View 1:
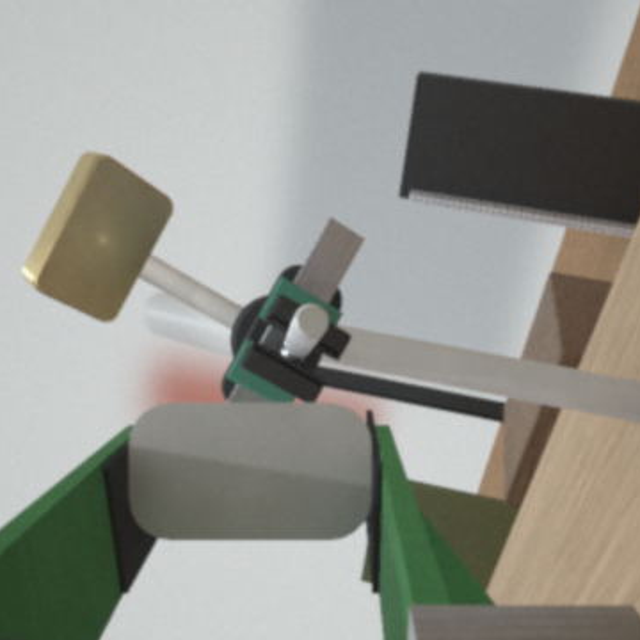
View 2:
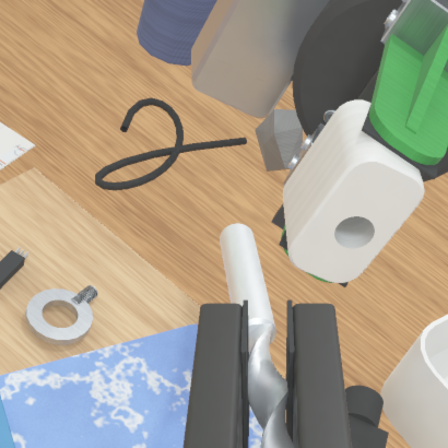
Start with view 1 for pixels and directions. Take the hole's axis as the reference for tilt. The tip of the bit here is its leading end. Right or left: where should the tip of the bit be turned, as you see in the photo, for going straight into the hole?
left

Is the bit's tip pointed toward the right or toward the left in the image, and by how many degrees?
Toward the right, 8°

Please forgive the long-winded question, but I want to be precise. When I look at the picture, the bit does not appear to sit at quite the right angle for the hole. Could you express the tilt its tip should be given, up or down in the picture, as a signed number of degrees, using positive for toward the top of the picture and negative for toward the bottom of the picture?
-2°

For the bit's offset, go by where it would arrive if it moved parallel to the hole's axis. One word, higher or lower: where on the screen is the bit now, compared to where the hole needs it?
higher

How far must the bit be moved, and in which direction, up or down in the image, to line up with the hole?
28.6 mm down

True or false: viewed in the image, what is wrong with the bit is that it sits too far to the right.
True

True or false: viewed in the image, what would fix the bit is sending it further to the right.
False

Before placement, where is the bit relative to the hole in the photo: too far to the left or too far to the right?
It's too far to the right.
